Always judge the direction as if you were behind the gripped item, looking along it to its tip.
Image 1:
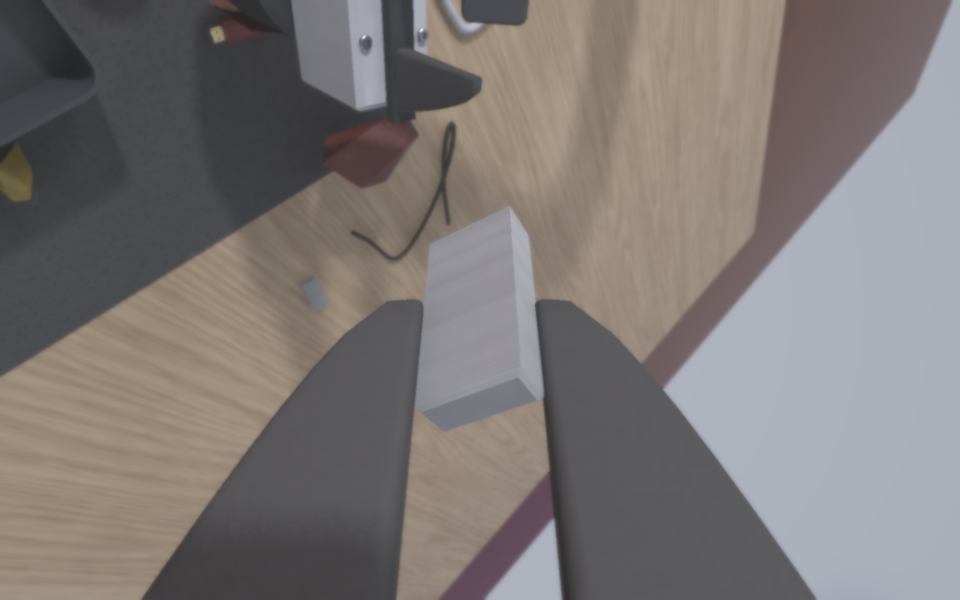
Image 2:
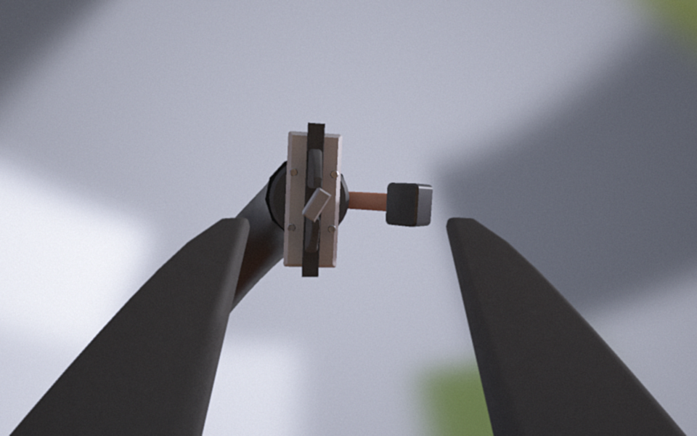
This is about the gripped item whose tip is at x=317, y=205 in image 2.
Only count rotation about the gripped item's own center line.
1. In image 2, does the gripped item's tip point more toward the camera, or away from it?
toward
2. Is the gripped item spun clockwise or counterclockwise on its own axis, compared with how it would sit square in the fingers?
counterclockwise
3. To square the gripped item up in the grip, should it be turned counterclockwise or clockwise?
clockwise
